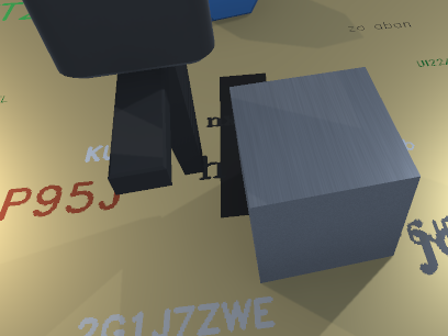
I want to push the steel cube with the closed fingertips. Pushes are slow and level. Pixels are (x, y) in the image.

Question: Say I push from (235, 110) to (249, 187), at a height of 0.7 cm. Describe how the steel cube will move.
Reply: It slides, and turns counterclockwise by about 35° (seen from above).
